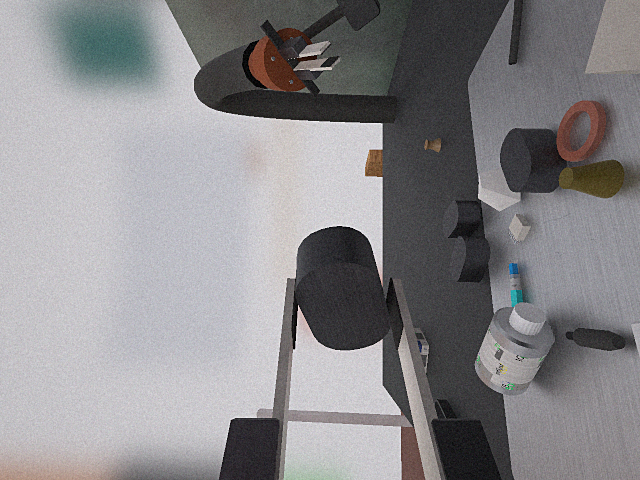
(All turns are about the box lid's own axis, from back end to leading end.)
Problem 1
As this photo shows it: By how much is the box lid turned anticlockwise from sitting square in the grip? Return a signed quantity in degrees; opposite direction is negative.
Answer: 17

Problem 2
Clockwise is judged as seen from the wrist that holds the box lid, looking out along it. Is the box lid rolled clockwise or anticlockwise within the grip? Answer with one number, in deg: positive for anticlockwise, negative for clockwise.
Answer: 17

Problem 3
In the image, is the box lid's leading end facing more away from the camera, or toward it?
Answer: Away
